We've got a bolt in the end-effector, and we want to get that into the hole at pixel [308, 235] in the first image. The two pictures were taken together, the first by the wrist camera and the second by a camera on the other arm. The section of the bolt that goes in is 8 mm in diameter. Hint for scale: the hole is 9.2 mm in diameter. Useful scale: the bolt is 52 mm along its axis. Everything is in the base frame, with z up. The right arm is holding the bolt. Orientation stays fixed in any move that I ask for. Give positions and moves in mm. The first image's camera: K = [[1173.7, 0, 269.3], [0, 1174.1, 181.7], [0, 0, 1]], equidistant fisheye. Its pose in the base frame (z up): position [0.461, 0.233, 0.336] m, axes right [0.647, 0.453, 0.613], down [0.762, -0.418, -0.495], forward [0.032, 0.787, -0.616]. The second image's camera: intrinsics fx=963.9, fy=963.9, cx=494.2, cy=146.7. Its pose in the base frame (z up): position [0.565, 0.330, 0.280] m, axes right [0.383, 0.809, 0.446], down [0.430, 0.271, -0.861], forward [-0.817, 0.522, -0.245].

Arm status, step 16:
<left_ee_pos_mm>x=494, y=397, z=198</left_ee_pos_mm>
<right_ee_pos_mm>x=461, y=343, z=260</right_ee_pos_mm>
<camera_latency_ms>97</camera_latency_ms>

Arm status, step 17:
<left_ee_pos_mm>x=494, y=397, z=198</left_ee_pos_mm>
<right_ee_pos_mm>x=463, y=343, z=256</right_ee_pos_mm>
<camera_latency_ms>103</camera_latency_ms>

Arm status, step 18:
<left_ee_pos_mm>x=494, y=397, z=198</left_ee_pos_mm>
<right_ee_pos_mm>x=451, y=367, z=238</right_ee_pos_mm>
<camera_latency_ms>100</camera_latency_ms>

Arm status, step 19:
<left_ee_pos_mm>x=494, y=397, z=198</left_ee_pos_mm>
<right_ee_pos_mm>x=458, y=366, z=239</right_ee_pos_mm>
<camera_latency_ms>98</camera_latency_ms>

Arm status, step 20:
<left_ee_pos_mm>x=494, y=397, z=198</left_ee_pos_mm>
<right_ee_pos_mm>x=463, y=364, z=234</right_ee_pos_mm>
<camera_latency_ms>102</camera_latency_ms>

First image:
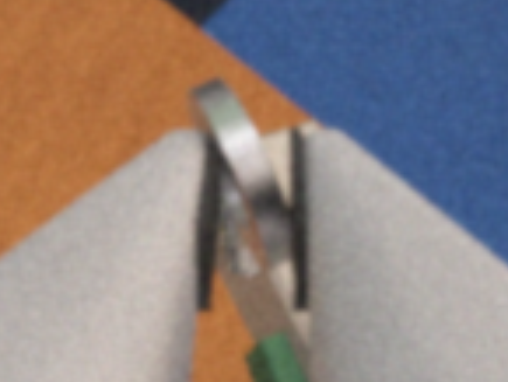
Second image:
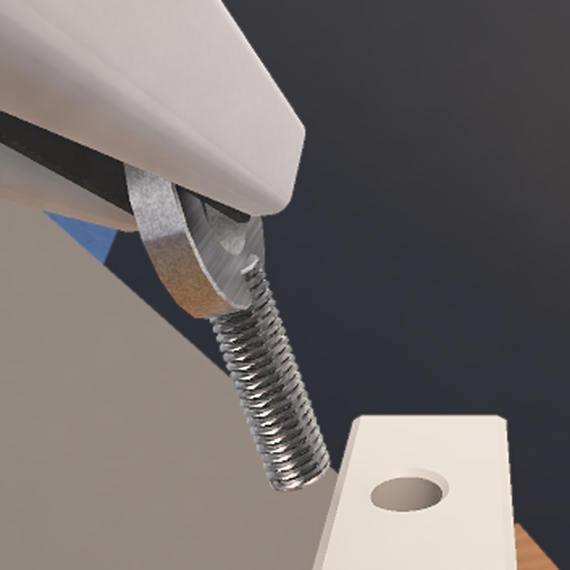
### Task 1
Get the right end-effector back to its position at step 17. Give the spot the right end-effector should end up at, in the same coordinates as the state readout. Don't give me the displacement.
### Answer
x=463, y=343, z=256
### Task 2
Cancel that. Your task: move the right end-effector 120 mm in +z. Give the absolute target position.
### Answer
x=463, y=364, z=354
